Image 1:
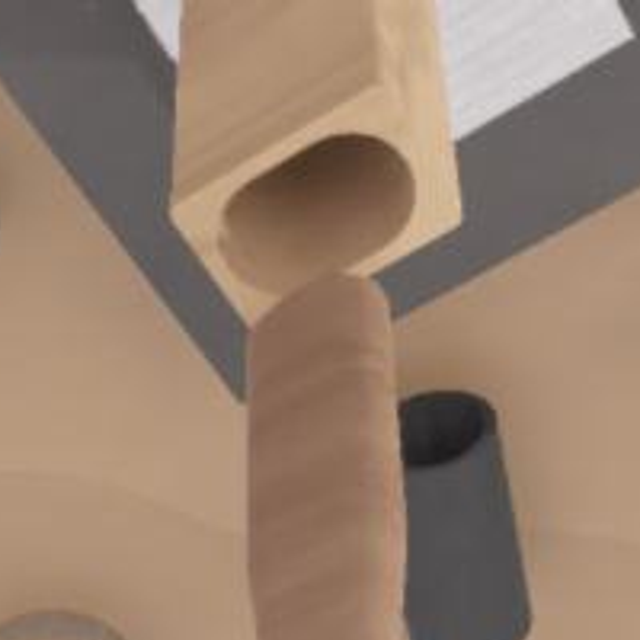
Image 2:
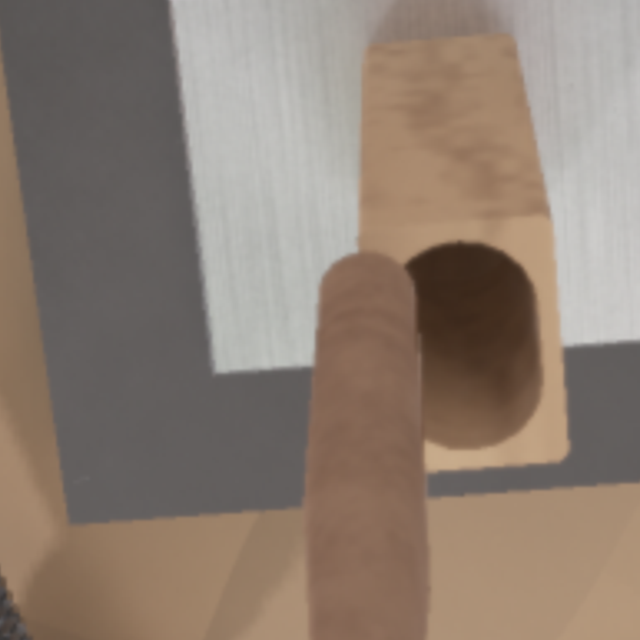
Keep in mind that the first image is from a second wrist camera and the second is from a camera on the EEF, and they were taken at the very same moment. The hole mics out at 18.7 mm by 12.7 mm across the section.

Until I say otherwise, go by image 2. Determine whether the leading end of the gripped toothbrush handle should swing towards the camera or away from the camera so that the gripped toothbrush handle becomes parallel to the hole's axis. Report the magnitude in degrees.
0°
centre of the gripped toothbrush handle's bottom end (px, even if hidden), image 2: (370, 311)
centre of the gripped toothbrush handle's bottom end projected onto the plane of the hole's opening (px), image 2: (370, 306)

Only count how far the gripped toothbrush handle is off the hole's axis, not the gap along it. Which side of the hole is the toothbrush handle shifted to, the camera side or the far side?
The camera side, 4 mm.

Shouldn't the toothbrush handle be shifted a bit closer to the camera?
No
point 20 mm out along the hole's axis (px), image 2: (474, 465)
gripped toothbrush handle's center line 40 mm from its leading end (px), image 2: (366, 574)
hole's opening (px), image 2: (464, 347)
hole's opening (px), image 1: (315, 216)

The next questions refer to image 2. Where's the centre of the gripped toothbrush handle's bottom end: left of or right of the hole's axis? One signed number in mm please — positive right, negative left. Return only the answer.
-8

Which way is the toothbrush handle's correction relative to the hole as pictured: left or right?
Right
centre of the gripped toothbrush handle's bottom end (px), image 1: (316, 303)
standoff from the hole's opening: 1 mm
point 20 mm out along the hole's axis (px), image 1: (320, 343)
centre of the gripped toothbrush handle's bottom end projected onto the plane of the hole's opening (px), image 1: (315, 298)
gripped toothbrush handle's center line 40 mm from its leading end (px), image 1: (327, 580)

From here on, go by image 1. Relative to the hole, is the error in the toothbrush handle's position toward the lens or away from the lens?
Away from the lens

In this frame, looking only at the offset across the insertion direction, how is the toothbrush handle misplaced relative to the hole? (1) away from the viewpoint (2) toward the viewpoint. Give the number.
1
